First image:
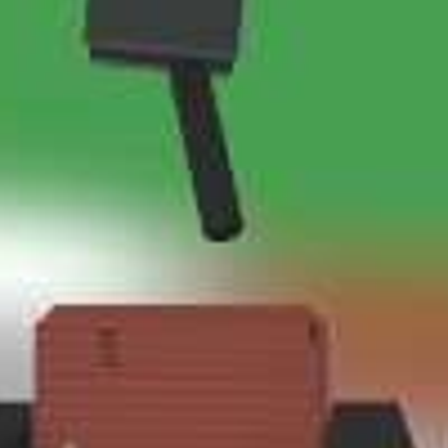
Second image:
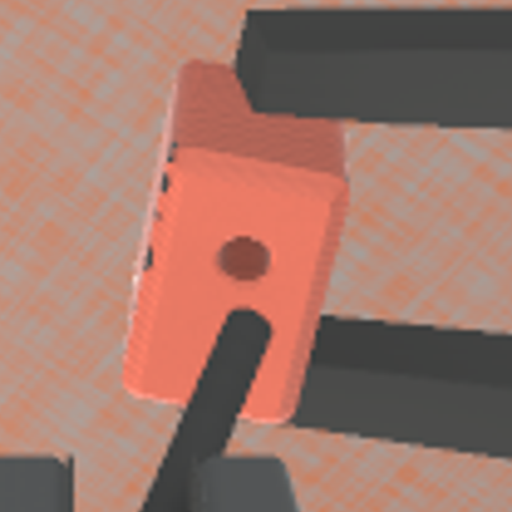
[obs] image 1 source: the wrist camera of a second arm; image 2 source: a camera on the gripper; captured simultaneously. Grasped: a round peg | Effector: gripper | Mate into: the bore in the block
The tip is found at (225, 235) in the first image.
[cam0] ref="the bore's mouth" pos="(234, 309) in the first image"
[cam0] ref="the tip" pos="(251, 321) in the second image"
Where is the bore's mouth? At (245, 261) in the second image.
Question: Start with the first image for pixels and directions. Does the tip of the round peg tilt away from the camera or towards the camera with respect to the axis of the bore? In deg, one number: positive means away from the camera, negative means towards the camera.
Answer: -17
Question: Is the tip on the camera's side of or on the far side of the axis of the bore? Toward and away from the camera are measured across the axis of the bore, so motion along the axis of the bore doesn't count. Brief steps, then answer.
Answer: The first image: tip at (225, 235), bore at (234, 309)
The second image: tip at (251, 321), bore at (245, 261)
Let g be the gap along the axis, d the offset away from the first image's camera, and s the offset to the right in the first image
s ≈ -1.2 mm
In the first image it looks 9.0 mm out along the axis: 1.0 g - 0.07 d = 9.0
In the second image it looks 0.8 mm across the axis (right is positive): -1.0 d + 0.06 s = 0.8
Solving: g = 8.9 mm, d = -0.9 mm
Answer: Camera's side
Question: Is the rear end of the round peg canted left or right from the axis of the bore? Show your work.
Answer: Tip at (225, 235)
20 mm back along its center line: (192, 91)
If it were straight, that would be at (225, 72)
The difference has a component of 33.3 px left
At about 8.17 px/mm, that's 33.3 / 8.17 = 4.1 mm
Its rear end leans asin(4.1 / 20) = 12° that way, so its tip points right
Answer: Left
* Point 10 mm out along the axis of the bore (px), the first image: (234, 227)
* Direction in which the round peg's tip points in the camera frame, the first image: [0.24, 0.92, -0.31]
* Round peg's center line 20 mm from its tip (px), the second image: (186, 472)
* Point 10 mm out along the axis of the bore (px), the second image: (243, 317)
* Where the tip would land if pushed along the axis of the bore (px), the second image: (251, 271)
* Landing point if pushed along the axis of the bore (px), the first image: (224, 308)
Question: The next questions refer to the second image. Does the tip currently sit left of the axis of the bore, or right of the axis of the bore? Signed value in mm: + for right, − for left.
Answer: 0.8
